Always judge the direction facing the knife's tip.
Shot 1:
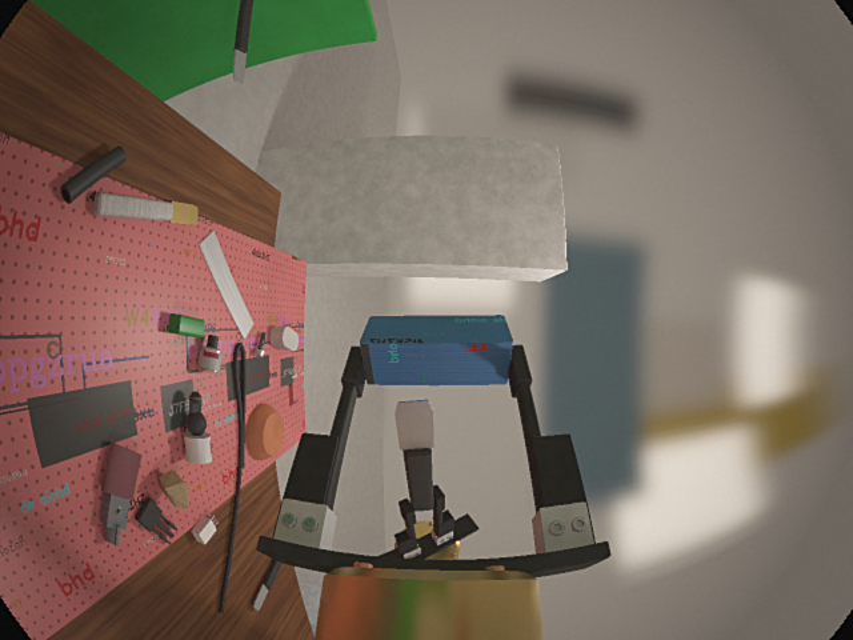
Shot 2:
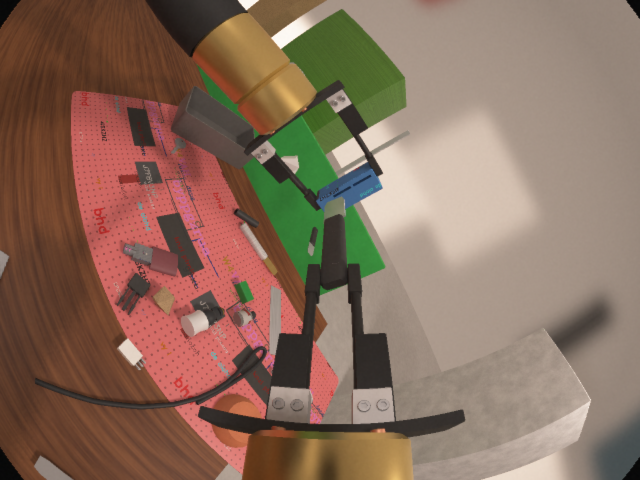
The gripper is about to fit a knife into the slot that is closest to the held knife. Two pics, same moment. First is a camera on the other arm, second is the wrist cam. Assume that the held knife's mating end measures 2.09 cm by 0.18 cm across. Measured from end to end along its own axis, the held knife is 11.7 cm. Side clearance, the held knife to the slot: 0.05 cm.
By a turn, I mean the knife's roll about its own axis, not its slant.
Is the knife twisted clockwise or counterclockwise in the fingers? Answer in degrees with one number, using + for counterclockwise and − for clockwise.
-23

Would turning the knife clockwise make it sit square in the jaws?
no
